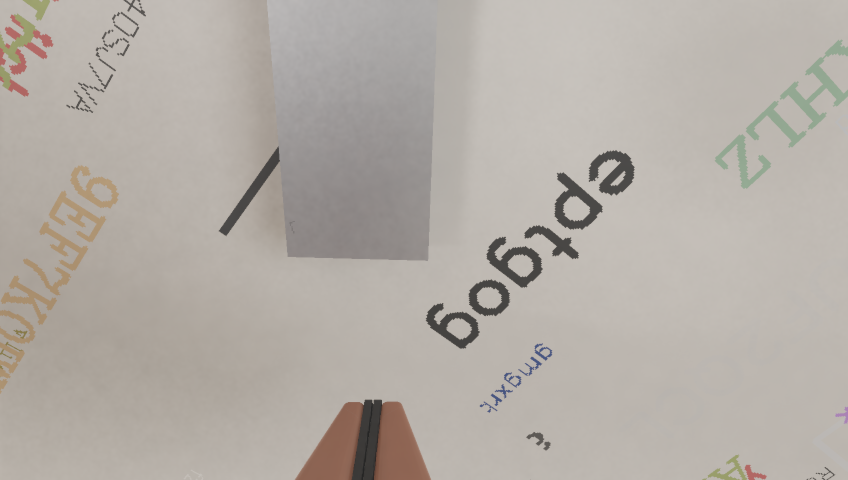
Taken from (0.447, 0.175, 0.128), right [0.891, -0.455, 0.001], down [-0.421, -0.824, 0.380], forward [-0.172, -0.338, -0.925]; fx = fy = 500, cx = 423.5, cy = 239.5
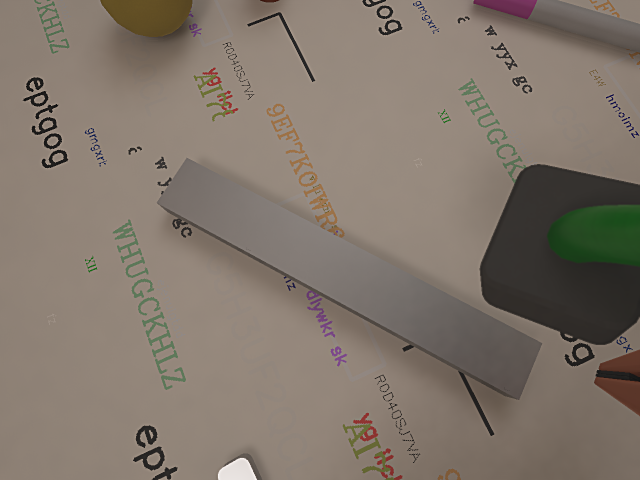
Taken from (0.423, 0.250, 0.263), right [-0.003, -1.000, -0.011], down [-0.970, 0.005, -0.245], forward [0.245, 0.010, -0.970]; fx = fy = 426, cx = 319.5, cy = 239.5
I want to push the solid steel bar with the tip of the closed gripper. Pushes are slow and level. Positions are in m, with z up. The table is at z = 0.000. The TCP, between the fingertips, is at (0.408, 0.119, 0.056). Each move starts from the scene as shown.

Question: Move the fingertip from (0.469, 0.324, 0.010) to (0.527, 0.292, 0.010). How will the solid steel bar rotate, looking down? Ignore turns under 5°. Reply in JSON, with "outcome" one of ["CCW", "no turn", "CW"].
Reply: {"outcome": "CW"}

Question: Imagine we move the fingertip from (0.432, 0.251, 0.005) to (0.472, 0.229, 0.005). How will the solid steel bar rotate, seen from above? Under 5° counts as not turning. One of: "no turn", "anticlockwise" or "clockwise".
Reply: anticlockwise

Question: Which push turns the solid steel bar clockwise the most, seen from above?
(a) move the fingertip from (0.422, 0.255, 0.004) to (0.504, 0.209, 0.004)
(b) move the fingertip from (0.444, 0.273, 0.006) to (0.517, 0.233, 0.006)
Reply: (b)
